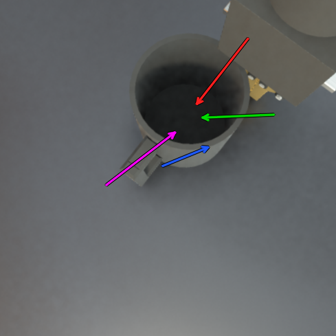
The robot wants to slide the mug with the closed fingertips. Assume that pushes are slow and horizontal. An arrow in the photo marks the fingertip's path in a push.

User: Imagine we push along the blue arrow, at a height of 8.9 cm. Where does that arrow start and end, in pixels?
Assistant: From [162, 166] to [208, 147]

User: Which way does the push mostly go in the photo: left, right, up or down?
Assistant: right

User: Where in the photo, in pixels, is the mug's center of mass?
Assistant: [181, 118]

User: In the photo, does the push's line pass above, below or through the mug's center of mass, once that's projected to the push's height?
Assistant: Below it

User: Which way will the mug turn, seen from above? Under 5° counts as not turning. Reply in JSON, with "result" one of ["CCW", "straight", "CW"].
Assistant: {"result": "CCW"}
